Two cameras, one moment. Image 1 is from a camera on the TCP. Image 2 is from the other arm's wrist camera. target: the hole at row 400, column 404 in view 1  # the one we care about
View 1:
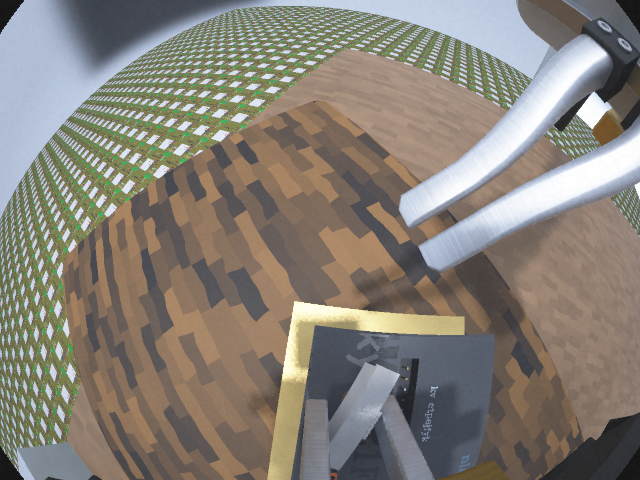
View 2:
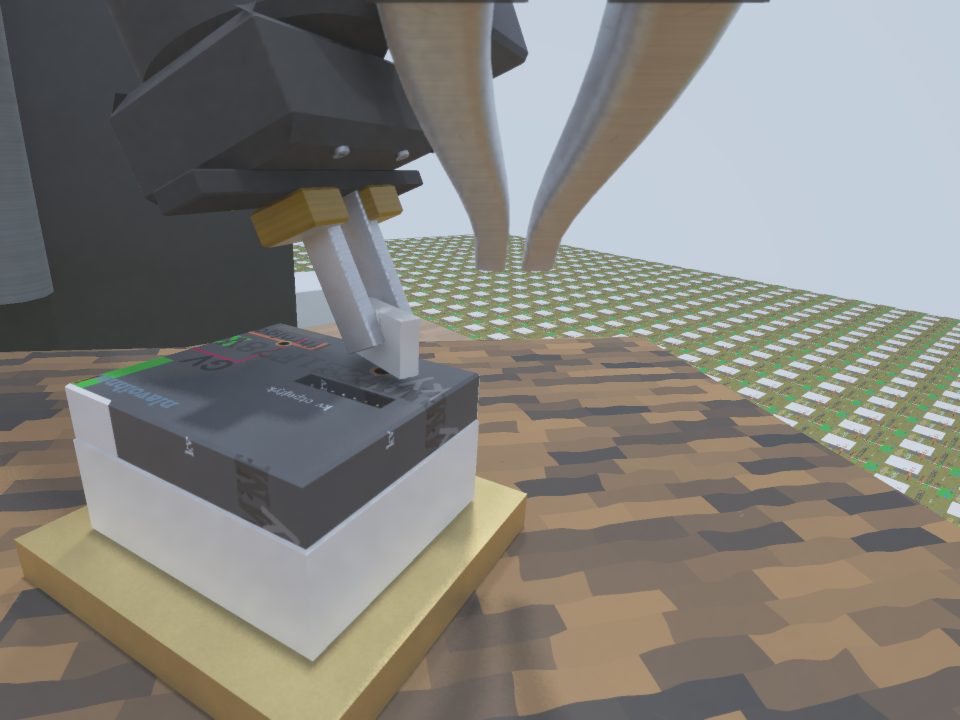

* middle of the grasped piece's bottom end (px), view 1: [350, 405]
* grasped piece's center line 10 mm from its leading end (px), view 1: [354, 413]
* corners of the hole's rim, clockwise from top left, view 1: [400, 358], [419, 358], [407, 439], [388, 440]
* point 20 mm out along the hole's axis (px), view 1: [427, 414]
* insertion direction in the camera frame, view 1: [0.00, 0.41, 0.91]
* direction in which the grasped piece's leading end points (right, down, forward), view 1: [0.00, 0.41, 0.91]
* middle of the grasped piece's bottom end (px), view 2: [381, 361]
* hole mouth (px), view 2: [343, 390]
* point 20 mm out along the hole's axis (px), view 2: [341, 325]
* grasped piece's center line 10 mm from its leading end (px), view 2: [381, 332]
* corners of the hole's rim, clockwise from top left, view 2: [292, 381], [310, 373], [396, 399], [380, 408]
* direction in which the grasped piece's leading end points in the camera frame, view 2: [-0.05, 0.94, 0.33]
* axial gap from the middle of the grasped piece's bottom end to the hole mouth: 0.0024 m
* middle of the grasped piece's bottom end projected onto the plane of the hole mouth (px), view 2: [382, 368]
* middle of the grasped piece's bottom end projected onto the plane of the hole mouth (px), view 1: [349, 403]

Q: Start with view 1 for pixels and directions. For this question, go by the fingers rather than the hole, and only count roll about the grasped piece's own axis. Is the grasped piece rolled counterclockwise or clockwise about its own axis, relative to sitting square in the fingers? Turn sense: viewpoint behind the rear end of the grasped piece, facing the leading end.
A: clockwise

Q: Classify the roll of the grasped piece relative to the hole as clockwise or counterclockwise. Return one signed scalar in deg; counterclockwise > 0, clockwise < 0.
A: -22

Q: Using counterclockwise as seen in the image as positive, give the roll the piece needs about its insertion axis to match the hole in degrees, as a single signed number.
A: 22

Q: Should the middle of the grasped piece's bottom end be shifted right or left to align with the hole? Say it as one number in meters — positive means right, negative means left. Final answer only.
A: 0.0204

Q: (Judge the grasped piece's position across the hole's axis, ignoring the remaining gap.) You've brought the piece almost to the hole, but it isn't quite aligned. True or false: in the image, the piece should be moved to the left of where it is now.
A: False

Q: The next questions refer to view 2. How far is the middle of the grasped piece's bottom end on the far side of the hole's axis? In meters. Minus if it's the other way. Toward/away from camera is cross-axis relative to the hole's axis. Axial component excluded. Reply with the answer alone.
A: 0.0167

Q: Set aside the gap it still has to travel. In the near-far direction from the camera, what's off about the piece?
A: It's too far from the camera.
